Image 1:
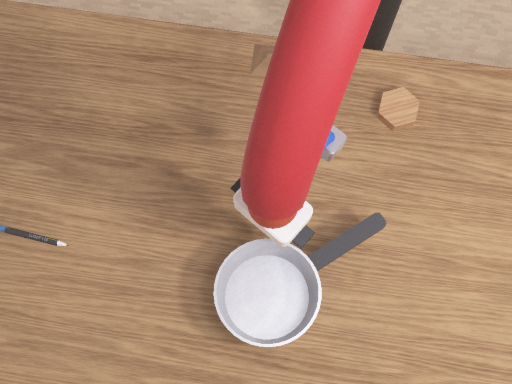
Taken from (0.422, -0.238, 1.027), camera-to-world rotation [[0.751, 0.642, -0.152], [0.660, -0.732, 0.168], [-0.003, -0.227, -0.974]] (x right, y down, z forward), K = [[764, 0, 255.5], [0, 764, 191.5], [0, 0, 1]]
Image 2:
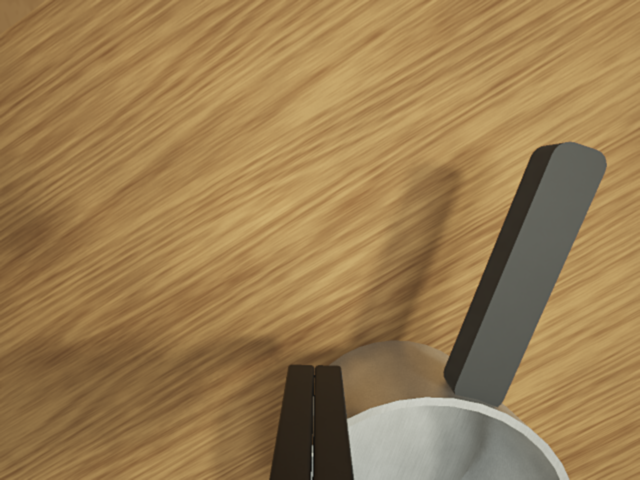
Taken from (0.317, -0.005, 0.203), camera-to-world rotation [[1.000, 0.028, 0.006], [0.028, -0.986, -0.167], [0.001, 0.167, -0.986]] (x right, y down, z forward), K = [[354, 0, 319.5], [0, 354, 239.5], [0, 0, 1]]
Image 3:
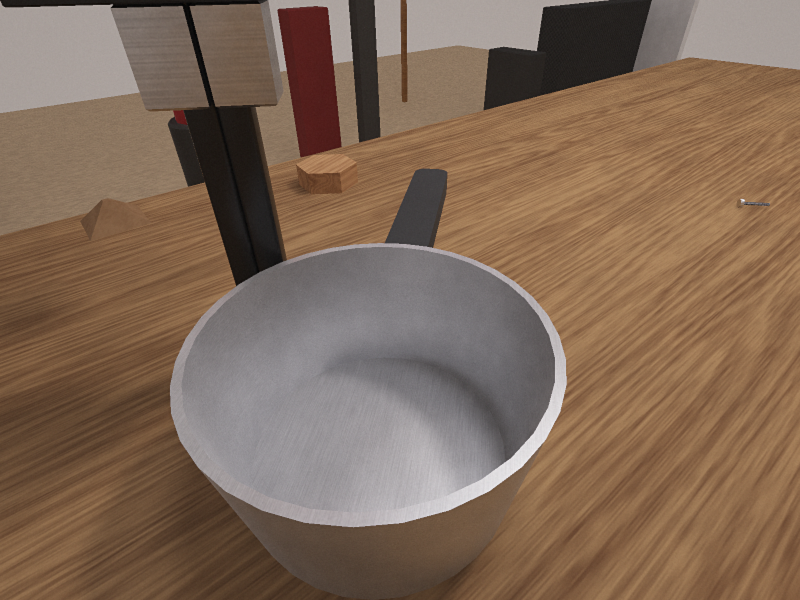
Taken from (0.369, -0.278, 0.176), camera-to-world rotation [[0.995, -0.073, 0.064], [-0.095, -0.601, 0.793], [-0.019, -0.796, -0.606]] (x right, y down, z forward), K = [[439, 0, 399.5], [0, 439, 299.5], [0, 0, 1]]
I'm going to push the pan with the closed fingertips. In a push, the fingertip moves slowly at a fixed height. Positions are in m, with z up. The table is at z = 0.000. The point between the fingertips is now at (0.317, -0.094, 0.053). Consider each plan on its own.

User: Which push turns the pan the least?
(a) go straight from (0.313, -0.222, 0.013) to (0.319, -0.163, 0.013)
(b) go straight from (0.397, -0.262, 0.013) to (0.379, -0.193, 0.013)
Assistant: (b)

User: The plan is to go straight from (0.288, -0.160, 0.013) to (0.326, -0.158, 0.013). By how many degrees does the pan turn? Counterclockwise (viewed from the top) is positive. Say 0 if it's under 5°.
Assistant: 0

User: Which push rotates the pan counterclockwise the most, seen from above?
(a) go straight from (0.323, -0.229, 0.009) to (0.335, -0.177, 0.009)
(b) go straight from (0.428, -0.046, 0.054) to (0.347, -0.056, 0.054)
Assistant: (b)
